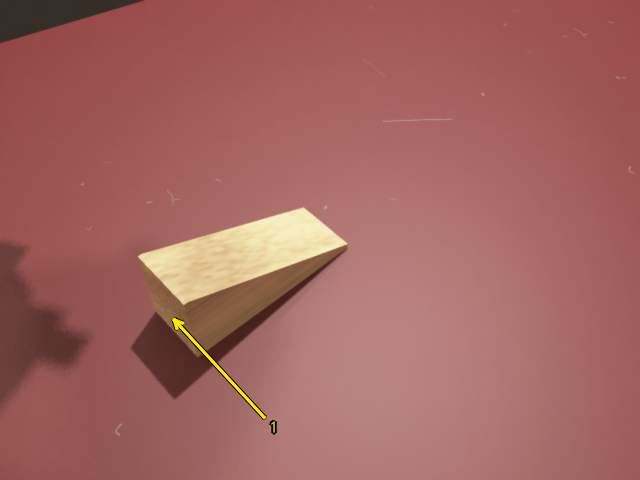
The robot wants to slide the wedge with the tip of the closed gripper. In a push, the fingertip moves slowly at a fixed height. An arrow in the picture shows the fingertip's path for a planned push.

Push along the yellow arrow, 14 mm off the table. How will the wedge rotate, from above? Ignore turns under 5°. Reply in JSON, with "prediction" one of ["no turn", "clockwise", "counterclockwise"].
{"prediction": "clockwise"}
